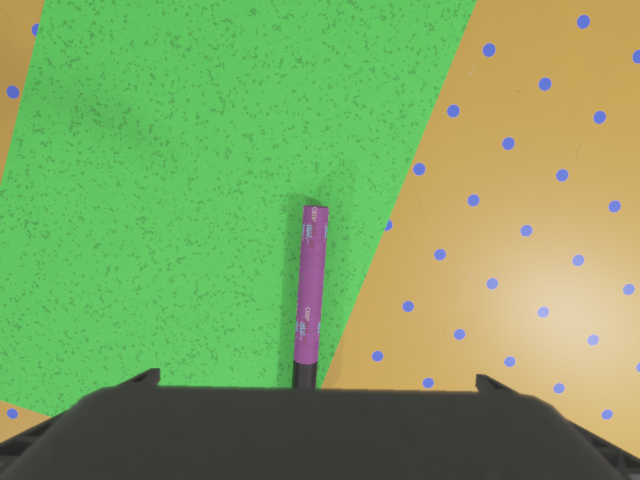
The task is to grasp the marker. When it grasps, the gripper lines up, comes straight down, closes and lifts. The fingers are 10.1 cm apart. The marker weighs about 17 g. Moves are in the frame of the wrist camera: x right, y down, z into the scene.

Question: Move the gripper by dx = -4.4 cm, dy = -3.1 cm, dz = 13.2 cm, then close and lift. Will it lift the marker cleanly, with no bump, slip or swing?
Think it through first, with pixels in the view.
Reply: Open fingertips: [170, 259] and [329, 262]
Their height above the table: 0.6 cm
Way in: clear.
The fingers overlap it by 1.0 cm from their tips.
Width at the pads: 1.8 cm
Once gripped, the pads press on it about 20° from head-on.
Weight: about 17 g
Center of mass: [308, 315], 3.5 cm horizontally from the middle of where it's gripped
The pads can hold that.
Answer: Yes

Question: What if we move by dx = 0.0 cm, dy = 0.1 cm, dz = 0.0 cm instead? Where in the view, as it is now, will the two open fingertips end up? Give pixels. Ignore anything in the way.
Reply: [160, 377] and [475, 384]

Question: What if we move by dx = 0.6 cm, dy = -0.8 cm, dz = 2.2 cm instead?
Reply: [198, 333] and [468, 339]

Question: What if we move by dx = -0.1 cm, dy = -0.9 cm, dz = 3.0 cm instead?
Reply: [186, 325] and [444, 330]
